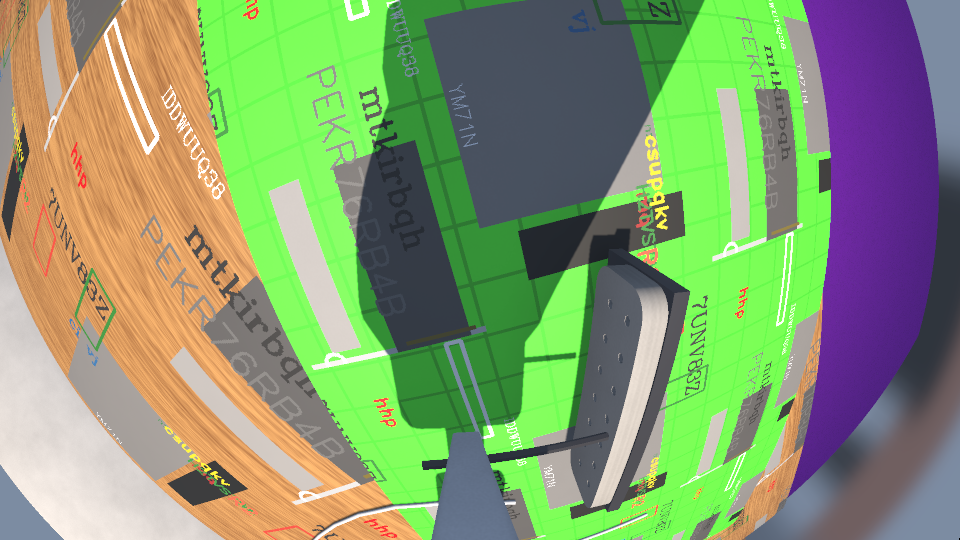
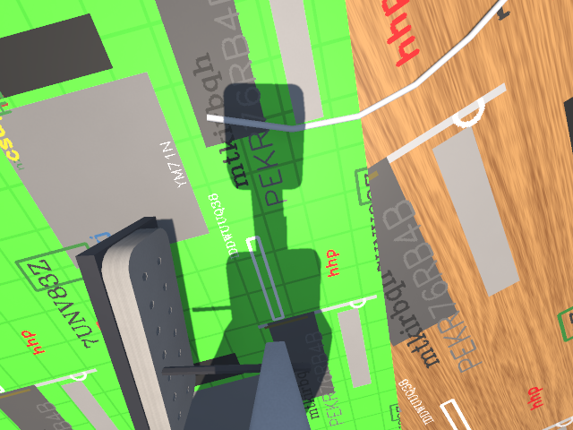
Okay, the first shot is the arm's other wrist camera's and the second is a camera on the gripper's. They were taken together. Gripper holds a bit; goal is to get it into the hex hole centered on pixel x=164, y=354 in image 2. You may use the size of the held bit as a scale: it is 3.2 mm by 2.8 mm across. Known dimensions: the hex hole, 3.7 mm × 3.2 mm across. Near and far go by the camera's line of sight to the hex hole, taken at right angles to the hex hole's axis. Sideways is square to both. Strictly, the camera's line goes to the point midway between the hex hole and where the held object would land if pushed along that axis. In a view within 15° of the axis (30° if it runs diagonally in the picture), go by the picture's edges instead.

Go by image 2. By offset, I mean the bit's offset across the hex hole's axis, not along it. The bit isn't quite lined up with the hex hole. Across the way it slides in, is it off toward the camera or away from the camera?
toward

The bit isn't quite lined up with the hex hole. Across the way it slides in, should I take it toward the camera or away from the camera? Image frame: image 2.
away

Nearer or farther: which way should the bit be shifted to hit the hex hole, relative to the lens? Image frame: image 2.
Farther

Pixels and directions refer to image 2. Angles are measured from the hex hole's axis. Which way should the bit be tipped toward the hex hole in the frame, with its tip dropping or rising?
dropping

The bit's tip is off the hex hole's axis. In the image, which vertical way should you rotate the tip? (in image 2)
Down

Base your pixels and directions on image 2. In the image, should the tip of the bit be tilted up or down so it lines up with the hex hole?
down

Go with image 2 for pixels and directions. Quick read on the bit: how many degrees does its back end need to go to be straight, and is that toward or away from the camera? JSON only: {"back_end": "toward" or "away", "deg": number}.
{"back_end": "away", "deg": 3}

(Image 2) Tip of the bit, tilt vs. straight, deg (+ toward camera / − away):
-3°

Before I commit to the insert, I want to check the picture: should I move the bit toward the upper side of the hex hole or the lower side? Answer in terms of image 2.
Move it toward the upper side in the picture.

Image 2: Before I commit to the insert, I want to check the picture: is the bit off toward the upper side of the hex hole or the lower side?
It's off toward the lower side in the picture.
